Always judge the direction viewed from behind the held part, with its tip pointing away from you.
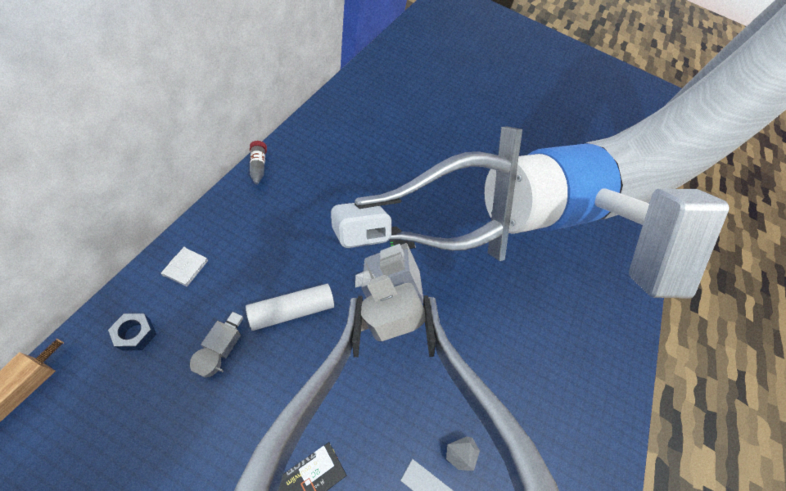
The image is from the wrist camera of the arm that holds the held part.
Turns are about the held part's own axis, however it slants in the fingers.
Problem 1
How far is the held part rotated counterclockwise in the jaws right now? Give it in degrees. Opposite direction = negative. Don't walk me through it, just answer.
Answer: 22

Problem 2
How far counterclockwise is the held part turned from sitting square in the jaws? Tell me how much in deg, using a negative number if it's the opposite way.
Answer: 22
